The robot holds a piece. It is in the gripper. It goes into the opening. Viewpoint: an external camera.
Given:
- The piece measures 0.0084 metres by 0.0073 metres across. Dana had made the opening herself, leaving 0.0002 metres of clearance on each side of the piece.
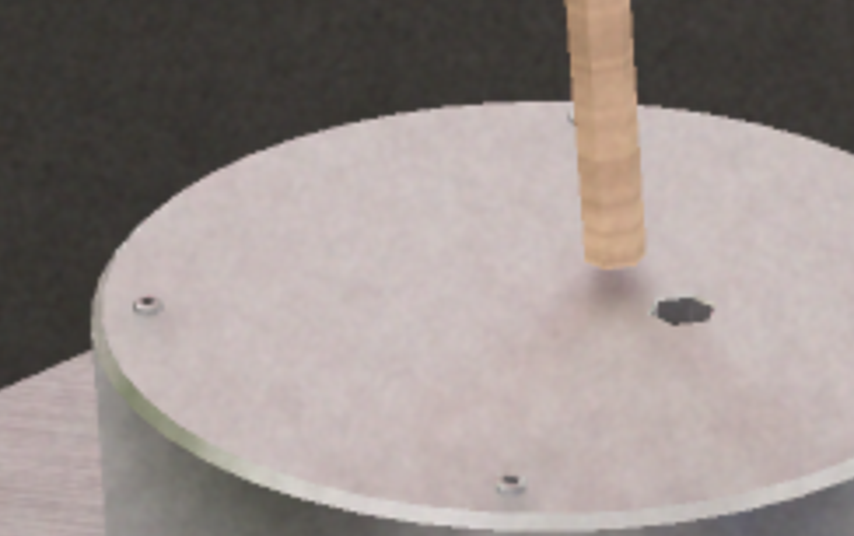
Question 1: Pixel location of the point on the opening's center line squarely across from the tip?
(683, 292)
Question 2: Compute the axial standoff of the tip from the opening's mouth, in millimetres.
2 mm
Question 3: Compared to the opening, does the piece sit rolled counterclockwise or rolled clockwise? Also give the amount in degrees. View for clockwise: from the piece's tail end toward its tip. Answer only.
clockwise, 5 degrees
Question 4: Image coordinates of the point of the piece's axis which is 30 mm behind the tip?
(600, 42)
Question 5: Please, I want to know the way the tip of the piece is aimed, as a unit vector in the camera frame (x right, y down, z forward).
[0.08, 0.83, 0.54]
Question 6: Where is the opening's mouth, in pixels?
(682, 308)
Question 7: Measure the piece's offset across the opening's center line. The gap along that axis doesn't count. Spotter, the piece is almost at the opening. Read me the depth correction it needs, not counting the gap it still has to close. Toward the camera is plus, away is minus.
+10 mm
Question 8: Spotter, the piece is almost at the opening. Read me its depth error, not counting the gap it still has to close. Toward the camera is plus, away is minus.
-10 mm
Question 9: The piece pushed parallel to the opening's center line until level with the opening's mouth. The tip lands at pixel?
(615, 273)
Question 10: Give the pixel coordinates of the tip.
(615, 257)
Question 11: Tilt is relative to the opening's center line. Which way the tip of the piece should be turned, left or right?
It should be turned to the left.
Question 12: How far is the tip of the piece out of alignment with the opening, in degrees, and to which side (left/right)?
4 degrees, right
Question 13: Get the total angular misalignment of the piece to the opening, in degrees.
5 degrees
